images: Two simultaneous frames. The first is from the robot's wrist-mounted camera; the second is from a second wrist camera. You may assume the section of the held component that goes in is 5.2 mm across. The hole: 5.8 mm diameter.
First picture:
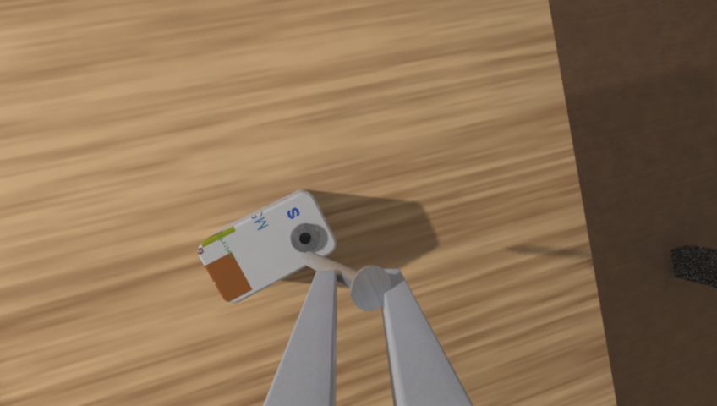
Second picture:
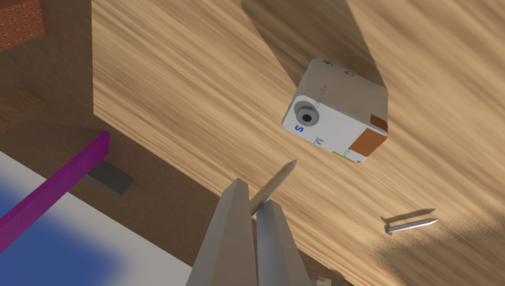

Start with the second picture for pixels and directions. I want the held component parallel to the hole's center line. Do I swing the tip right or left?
Left
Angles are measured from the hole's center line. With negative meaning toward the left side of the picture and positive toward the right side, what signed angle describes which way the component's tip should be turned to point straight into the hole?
-15°
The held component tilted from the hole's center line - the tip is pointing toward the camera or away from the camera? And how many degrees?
Away, 10°
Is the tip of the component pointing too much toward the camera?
No
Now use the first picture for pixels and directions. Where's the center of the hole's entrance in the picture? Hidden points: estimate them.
(305, 238)
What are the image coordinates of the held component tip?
(301, 254)
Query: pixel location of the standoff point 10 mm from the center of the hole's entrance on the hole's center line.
(306, 242)
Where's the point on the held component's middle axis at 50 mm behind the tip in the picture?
(368, 287)
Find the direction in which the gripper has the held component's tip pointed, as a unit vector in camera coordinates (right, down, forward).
[-0.48, -0.02, 0.88]
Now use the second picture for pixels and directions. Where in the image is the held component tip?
(296, 159)
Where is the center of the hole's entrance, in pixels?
(306, 118)
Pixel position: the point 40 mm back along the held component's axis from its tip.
(251, 207)
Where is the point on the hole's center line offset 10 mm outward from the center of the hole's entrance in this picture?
(303, 128)
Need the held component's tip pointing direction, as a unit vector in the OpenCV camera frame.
[0.57, -0.42, 0.70]
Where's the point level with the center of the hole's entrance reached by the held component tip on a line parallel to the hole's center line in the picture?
(310, 120)
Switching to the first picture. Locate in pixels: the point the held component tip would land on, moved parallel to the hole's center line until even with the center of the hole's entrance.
(300, 239)
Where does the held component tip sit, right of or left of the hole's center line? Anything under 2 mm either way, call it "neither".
Left
